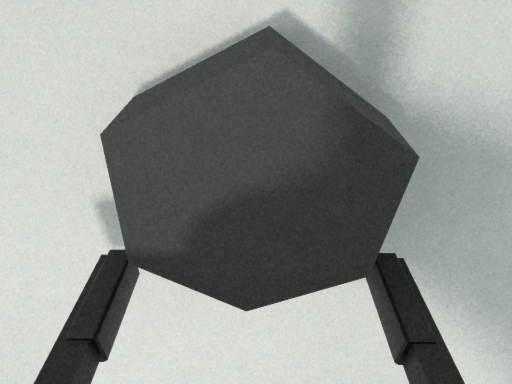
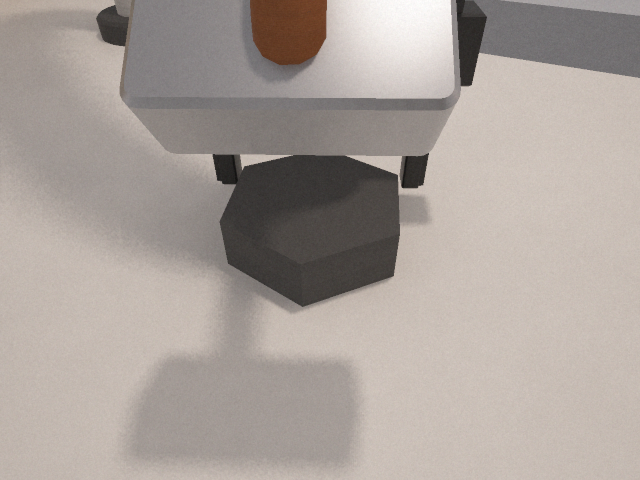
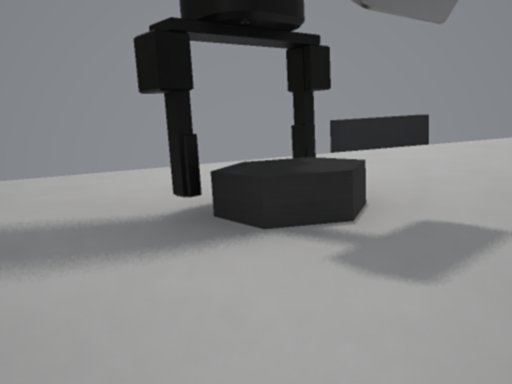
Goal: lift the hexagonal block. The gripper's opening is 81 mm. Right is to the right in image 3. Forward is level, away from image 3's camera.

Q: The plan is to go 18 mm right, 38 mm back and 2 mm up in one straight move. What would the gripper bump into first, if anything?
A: The hexagonal block
